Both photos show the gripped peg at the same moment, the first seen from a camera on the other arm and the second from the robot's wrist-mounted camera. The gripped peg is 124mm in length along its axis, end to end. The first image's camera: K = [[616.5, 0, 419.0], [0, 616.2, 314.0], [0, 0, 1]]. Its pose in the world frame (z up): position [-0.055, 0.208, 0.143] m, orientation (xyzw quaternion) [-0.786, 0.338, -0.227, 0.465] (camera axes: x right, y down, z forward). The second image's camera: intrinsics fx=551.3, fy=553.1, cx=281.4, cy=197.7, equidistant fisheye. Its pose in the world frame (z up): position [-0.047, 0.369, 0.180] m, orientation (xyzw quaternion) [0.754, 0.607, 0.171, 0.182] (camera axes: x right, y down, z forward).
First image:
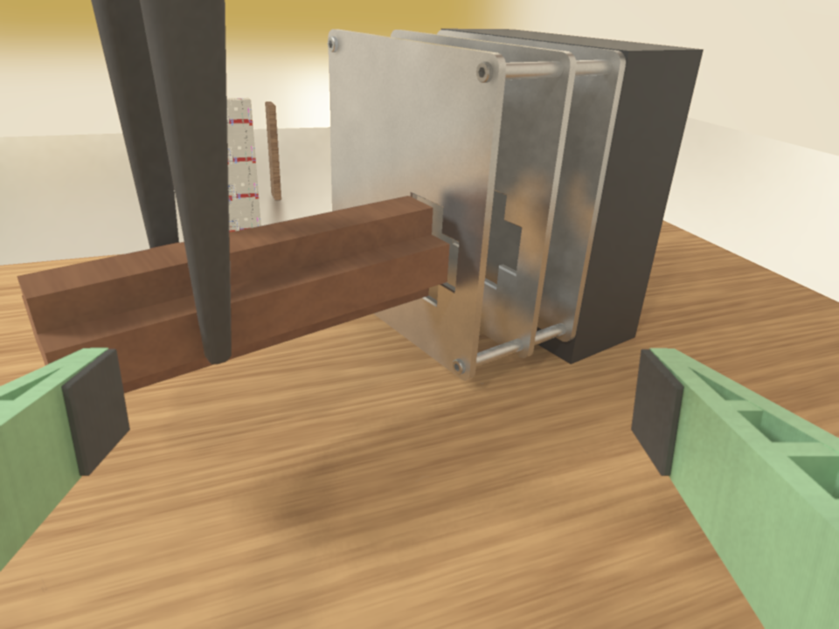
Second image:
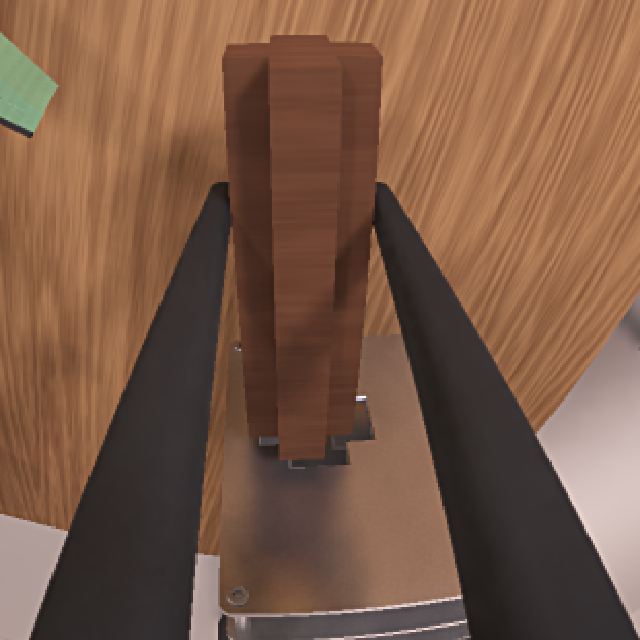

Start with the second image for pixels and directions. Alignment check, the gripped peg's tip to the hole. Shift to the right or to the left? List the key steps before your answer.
Tip at (299, 419), hole at (315, 420)
Gap along the axis ≈ 7.1 mm
Pushed straight in, it lands at (299, 431)
Its miss has a component of 15.5 px to the left
Scale that way ≈ 2.8 px/mm
Offset = 15.5 / 2.8 = 5.5 mm
Answer: Right

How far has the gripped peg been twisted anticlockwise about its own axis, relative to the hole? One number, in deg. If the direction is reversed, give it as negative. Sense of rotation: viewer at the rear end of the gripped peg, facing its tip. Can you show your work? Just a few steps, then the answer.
Across its tip, its midline runs from (249, 420) to (350, 417)
Matched to the hole, that would run from (249, 421) to (349, 416)
So it's rolled about 1° clockwise
Answer: -1

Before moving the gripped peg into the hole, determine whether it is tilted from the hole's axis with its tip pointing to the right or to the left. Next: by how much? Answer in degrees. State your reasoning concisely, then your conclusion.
Tip at (299, 419)
50 mm back along its center line: (300, 308)
If it were straight, that would be at (304, 310)
The difference has a component of 3.8 px to the left
At about 3.49 px/mm, that's 3.8 / 3.49 = 1.1 mm
Its rear end leans asin(1.1 / 50) = 1° that way, so its tip points to the right
Answer: 1° right

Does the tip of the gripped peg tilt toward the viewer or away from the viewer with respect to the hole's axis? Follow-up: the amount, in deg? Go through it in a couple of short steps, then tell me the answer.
If it were straight, the gripped peg would be seen about 38° from end-on
It's seen about 40° from end-on
Its rear end leans 40 - 38 = 2° away from the viewer, so its tip points toward the viewer
Answer: 2° toward

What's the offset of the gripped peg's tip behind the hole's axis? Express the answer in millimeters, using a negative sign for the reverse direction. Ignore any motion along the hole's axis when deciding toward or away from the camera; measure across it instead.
-5.6

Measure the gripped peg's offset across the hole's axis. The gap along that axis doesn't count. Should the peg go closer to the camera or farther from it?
Farther
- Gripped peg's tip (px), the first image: (418, 246)
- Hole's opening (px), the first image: (423, 250)
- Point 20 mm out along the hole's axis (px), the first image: (380, 260)
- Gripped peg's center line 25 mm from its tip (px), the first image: (361, 261)
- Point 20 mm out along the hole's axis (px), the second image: (318, 384)
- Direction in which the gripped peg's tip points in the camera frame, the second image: [0.01, 0.89, 0.46]
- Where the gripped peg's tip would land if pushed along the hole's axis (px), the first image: (434, 243)
